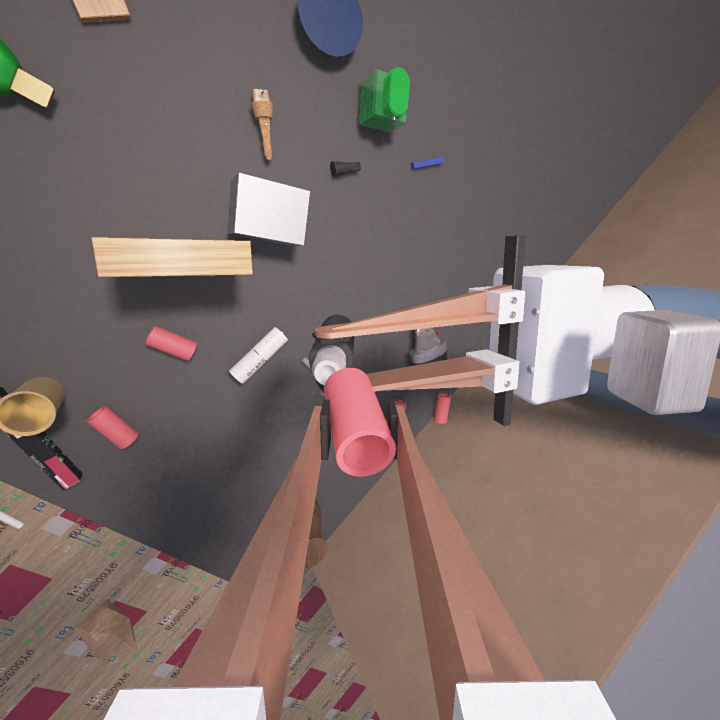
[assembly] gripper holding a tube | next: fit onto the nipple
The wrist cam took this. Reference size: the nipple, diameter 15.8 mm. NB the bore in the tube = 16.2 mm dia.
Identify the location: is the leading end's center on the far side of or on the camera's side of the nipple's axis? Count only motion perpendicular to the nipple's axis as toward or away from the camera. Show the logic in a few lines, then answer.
Leading end at [347, 387], nipple at [327, 373]
Gap along the axis ≈ 10.2 mm
Pushed straight on, it lands at [347, 379]
Its miss has a component of 3.5 px away from the camera
Scale that way ≈ 2.03 px/mm
Offset = 3.5 / 2.03 = 1.7 mm
Final answer: far side
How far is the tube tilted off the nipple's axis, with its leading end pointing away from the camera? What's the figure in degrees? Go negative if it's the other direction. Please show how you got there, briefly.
Leading end at [347, 387]
30 mm back along its center line: [360, 431]
If it were straight, that would be at [344, 418]
The difference has a component of 12.1 px away from the camera
At about 2.5 px/mm, that's 12.1 / 2.5 = 4.8 mm
Its back end leans asin(4.8 / 30) = 9° that way, so its leading end points towards the camera
Final answer: -9
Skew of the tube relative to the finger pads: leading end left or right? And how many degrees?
left, 11°
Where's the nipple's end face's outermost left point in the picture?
[314, 371]
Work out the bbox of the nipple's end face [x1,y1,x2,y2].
[314, 360, 341, 385]
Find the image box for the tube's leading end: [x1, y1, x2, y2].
[323, 367, 369, 407]
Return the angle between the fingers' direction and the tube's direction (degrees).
15°
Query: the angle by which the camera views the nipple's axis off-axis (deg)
20°
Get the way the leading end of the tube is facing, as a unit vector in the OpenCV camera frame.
[-0.20, -0.45, 0.87]
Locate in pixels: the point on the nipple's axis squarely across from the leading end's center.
[325, 380]
